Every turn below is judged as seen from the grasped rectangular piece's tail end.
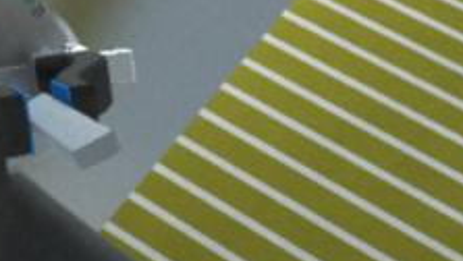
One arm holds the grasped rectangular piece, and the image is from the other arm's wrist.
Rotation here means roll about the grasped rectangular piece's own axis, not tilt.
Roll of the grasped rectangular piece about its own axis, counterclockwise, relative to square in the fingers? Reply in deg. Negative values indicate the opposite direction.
-19
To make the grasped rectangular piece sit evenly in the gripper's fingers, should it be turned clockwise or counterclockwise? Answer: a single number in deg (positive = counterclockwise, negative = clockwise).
+19
